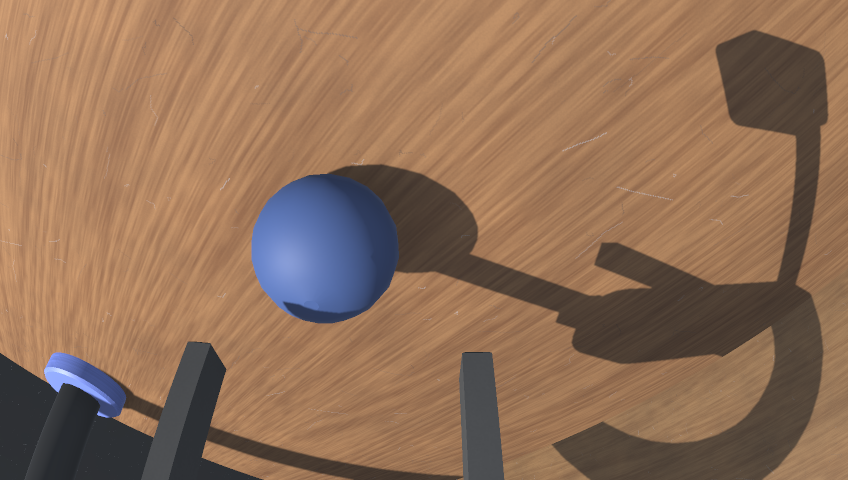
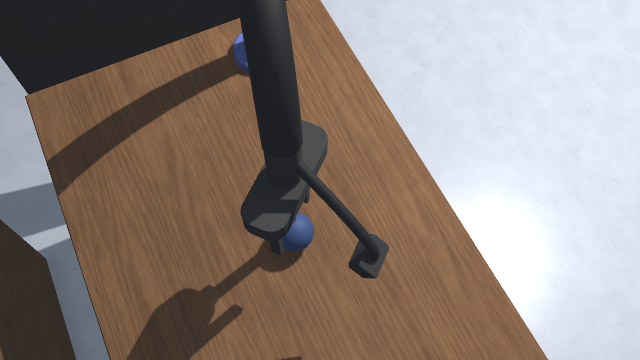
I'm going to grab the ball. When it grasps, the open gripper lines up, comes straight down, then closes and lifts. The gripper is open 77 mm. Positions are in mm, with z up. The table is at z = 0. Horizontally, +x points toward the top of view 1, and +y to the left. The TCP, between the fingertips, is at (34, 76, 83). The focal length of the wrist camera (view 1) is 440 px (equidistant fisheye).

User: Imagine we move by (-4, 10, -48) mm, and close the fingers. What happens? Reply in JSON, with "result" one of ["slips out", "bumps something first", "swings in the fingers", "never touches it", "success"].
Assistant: {"result": "success"}

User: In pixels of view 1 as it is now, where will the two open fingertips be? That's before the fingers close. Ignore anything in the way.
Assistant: (236, 260) and (427, 262)

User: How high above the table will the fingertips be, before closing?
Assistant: 36 mm

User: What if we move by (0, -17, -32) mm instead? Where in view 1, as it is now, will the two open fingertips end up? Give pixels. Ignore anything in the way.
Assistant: (287, 284) and (504, 285)

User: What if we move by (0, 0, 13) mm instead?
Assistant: (208, 387) and (462, 401)

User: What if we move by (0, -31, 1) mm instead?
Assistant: (308, 365) and (560, 365)

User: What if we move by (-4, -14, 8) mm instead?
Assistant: (257, 386) and (507, 392)
